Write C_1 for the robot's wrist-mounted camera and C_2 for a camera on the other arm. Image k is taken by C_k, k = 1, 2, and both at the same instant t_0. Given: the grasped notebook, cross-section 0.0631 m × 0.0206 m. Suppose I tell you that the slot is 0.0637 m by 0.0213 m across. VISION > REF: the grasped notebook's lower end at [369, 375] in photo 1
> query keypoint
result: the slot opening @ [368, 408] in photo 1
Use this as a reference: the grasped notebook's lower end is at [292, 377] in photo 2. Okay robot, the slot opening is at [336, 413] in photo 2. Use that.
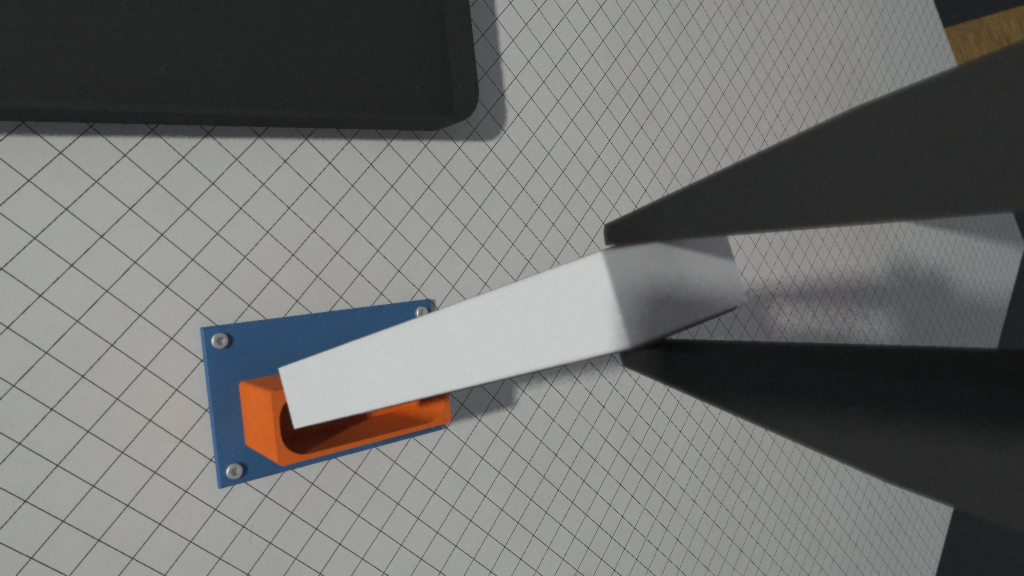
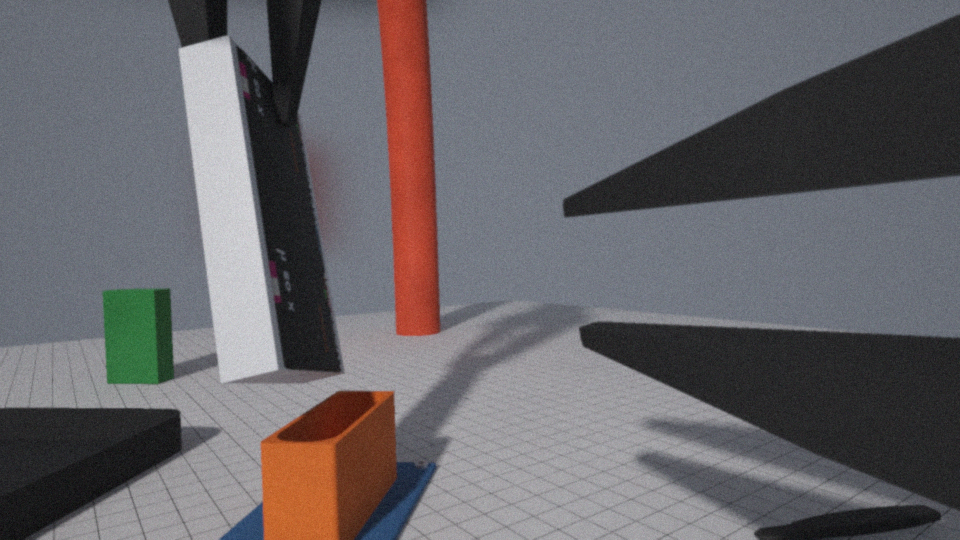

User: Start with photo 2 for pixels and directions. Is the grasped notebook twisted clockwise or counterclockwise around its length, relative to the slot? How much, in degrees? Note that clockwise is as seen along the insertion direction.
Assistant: 3.2° counterclockwise

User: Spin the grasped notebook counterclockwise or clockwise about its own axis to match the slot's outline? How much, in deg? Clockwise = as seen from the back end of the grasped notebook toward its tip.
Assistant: 3.2° clockwise

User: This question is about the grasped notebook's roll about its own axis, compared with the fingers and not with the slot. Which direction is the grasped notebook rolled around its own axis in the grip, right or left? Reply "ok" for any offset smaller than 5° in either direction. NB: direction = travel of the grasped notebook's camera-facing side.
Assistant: ok

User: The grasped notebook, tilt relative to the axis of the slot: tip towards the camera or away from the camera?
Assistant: towards

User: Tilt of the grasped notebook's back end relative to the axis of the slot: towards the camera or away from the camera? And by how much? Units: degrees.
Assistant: 17.0° away

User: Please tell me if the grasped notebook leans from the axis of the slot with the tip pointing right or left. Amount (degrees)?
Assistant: 6.8° right

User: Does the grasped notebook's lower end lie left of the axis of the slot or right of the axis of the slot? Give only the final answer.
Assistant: left

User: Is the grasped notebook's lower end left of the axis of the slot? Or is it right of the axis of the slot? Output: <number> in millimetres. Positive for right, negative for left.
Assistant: -15
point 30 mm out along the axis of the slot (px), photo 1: [409, 420]
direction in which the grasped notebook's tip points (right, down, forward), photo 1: [-0.73, 0.26, 0.63]
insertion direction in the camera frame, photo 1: [-0.61, 0.01, 0.79]
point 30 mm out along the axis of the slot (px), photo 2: [334, 331]
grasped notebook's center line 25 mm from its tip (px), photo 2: [282, 310]
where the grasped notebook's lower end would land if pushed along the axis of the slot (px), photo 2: [293, 416]
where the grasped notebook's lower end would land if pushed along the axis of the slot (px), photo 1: [351, 371]

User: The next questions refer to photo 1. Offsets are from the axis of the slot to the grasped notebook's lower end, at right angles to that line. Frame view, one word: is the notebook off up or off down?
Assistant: up

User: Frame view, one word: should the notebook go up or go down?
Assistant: down

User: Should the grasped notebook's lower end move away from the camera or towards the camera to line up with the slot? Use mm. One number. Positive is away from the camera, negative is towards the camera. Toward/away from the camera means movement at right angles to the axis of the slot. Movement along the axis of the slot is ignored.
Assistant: 10
